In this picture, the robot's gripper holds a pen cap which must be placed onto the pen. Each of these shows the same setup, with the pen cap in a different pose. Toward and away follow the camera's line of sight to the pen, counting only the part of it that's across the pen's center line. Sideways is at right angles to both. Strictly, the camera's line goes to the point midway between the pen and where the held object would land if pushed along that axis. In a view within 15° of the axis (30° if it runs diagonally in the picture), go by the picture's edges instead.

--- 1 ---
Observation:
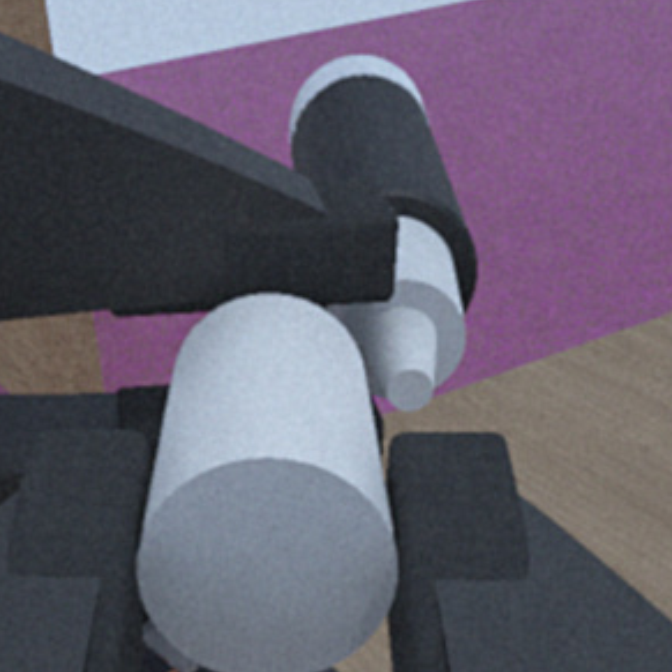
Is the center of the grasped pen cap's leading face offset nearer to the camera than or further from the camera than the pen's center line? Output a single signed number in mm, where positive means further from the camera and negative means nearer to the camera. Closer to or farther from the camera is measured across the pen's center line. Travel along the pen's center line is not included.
-2.5

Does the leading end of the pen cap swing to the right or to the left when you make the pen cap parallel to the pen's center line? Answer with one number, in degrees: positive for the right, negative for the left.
1
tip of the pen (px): (410, 390)
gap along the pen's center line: 0.9 mm

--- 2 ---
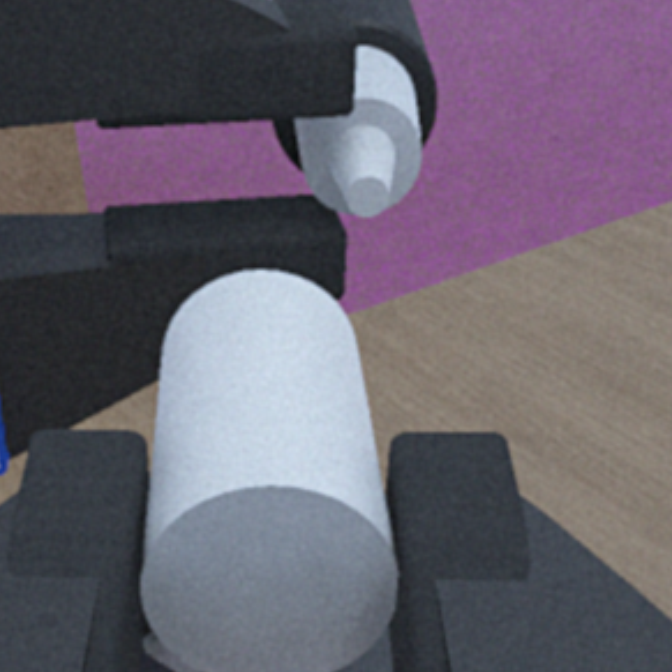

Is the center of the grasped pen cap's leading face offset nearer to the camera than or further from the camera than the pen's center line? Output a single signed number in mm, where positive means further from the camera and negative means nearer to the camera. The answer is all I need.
5.1

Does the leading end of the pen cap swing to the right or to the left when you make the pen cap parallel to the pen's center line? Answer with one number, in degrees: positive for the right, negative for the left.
2
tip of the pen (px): (367, 197)
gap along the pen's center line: 23.8 mm

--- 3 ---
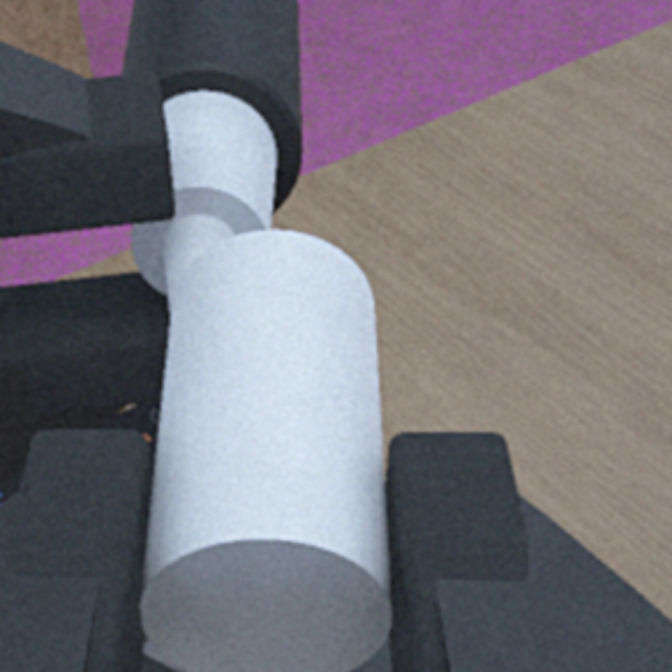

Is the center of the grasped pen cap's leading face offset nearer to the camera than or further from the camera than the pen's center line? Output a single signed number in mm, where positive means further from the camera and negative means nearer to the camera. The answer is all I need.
-1.2

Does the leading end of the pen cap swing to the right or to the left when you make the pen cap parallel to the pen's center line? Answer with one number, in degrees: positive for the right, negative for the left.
-1
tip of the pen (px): (195, 317)
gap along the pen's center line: 0.4 mm

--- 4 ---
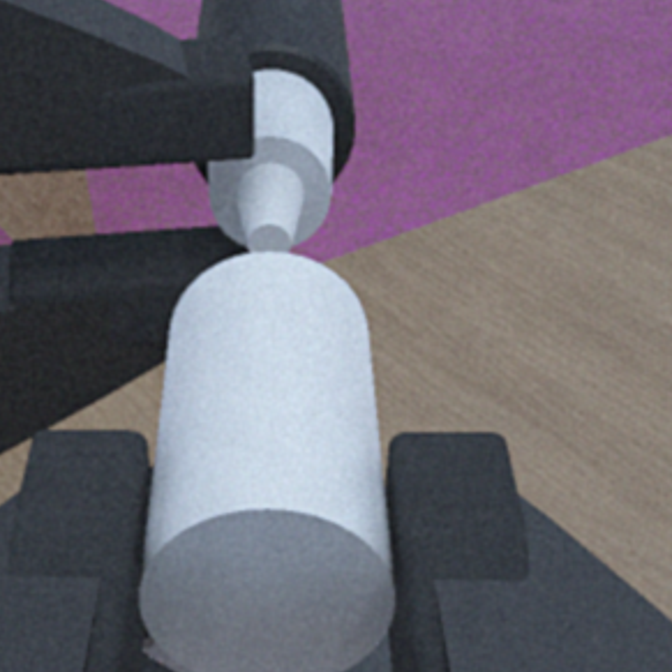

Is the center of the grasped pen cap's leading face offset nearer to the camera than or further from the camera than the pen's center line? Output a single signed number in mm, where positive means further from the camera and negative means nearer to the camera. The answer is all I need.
0.0

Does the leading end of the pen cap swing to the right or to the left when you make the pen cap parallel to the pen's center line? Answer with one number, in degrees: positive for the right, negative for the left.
0
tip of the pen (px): (269, 244)
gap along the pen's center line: 18.0 mm

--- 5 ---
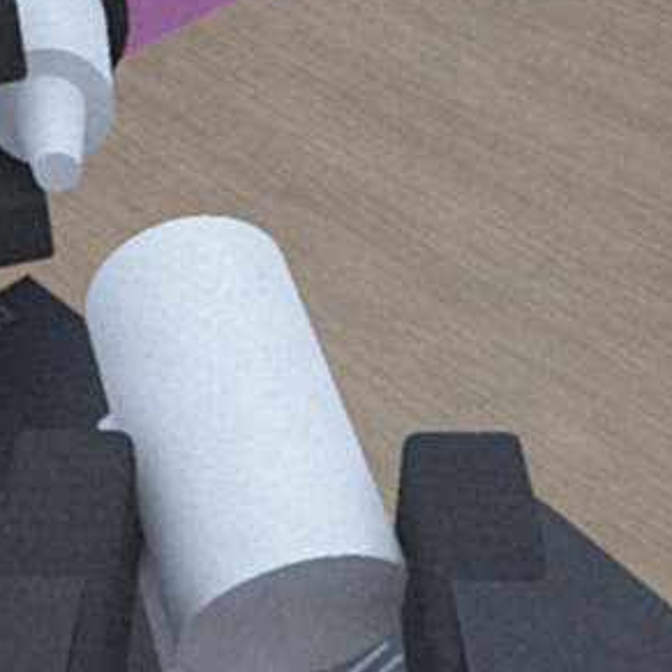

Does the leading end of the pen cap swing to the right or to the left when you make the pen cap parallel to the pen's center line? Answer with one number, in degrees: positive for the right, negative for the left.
5
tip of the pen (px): (57, 172)
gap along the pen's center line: 20.6 mm

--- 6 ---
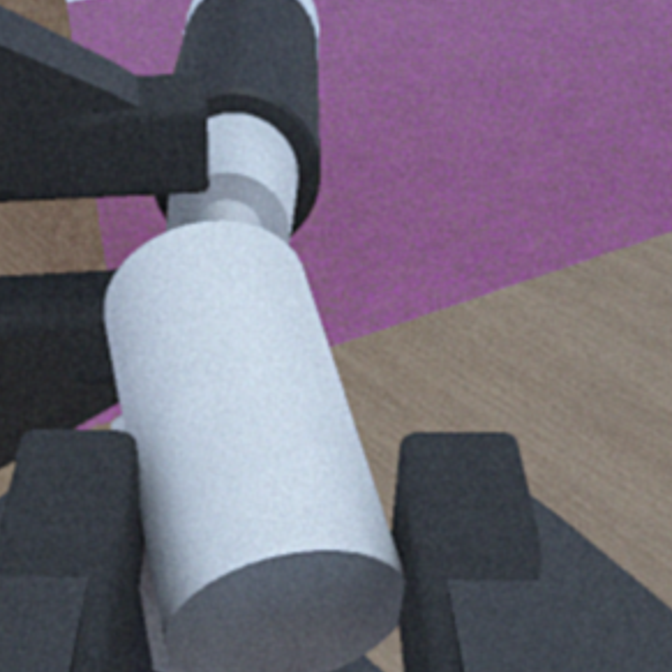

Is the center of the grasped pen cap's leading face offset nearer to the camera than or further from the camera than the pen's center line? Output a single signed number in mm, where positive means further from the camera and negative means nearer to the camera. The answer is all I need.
-4.4

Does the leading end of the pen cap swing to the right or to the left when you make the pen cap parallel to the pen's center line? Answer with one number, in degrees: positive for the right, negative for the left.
15
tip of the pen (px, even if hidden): (222, 277)
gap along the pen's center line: 14.6 mm

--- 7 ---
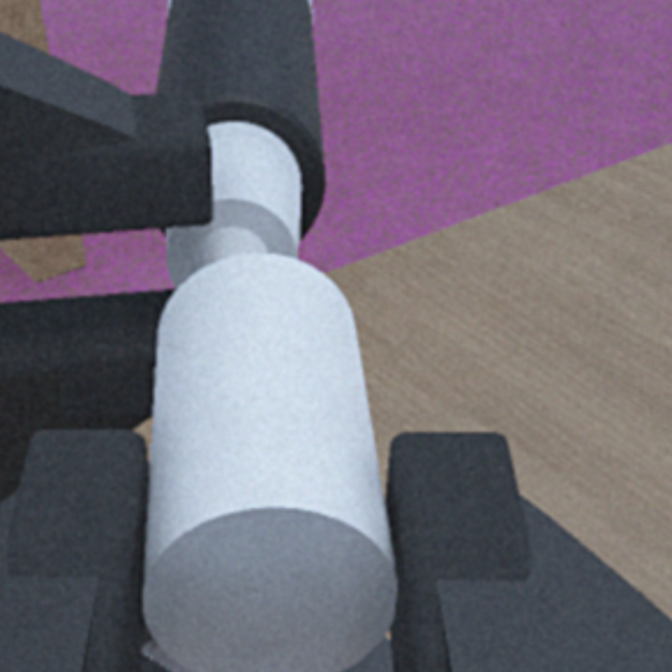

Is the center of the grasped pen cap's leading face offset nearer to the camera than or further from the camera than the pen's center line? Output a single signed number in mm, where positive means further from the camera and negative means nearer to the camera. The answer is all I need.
-0.1

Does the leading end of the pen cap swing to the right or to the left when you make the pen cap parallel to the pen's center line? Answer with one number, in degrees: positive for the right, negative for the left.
2
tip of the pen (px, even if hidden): (229, 317)
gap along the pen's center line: 4.2 mm

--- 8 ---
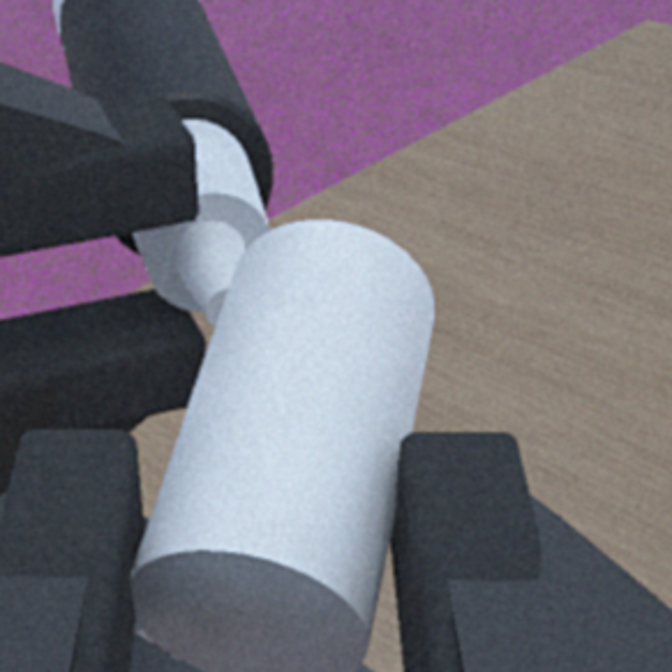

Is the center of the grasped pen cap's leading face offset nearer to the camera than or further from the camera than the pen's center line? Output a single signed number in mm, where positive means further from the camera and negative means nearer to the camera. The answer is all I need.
-2.0

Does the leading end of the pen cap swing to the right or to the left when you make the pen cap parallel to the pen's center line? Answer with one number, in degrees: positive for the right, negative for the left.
-27
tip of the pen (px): (228, 309)
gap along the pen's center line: 8.6 mm
